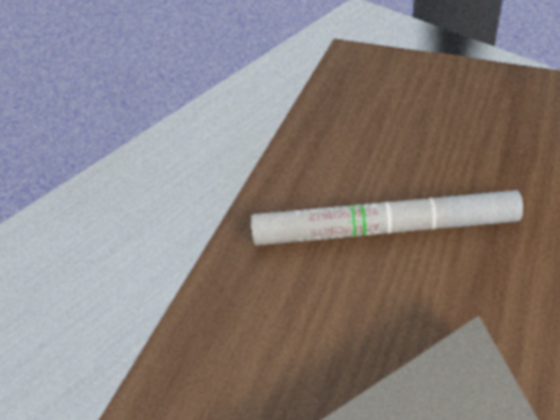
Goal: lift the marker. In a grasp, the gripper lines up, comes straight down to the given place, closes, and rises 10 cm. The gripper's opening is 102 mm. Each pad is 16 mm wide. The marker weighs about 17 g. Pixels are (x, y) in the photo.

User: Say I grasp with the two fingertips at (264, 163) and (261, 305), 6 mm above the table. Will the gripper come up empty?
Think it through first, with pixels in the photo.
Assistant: Way in: clear.
The fingers overlap it by 10 mm from their tips.
Width at the pads: 15 mm
Once gripped, the pads press on it head-on.
Weight: about 17 g
Center of mass: (387, 217), 66 mm horizontally from the middle of where it's gripped
The pads can hold that.
Answer: No.
